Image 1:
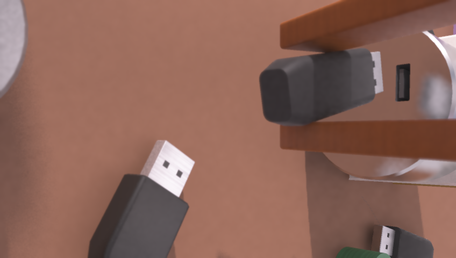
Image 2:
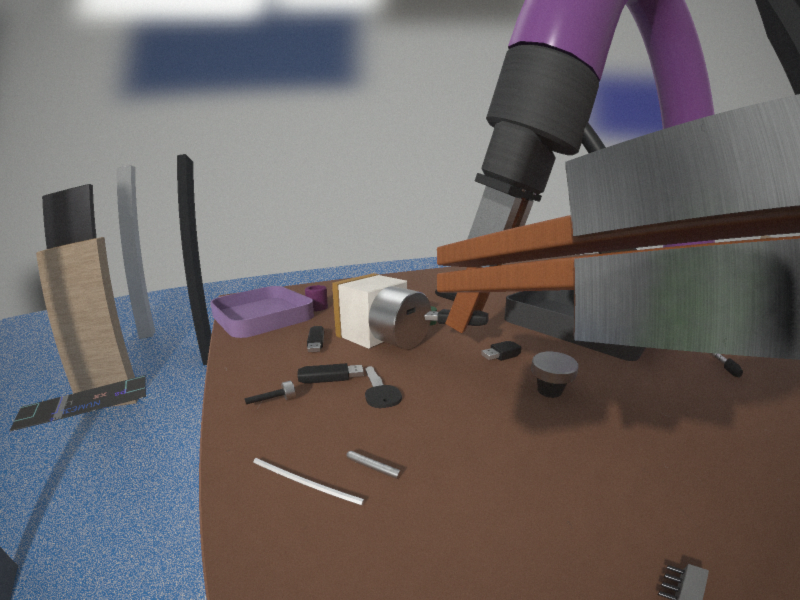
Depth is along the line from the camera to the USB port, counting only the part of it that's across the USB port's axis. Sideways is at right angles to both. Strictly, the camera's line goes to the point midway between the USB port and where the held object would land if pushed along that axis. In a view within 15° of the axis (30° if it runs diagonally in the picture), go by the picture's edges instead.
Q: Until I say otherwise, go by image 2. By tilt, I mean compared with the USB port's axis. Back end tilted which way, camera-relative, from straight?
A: Away from the camera.
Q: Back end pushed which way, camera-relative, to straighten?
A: Toward the camera.
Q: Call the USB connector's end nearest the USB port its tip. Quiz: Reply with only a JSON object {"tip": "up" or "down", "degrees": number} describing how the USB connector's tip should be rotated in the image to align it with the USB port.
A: {"tip": "up", "degrees": 11}
